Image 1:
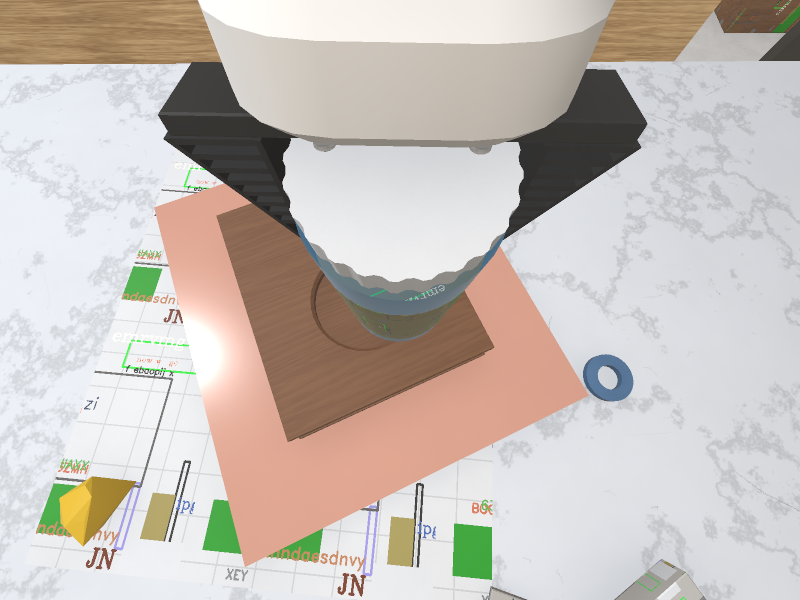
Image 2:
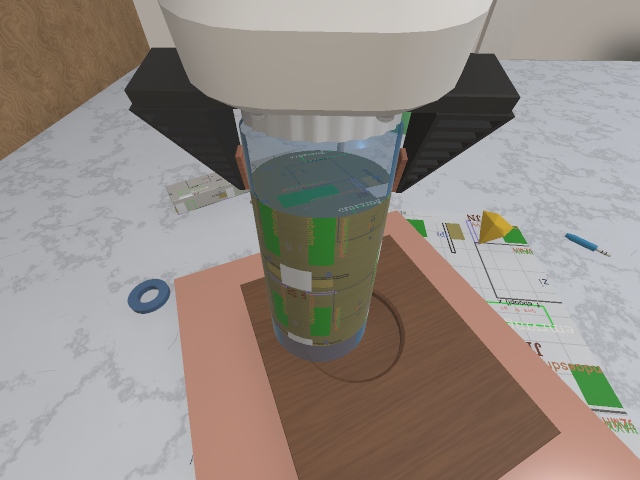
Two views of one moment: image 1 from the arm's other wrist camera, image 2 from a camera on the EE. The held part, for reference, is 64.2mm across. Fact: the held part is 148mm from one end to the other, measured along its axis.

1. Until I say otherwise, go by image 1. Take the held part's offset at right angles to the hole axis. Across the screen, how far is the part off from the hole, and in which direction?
23 mm to the right
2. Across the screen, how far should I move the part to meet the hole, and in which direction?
23 mm to the left
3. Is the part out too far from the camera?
No
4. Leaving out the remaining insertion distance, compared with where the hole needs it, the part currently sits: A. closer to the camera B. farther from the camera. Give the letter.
A
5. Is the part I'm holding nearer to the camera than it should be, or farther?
It's nearer than it should be.
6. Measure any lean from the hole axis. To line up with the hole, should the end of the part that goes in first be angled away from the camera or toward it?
toward
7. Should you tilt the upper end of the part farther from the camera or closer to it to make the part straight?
farther
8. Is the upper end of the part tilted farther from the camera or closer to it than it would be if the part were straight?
closer
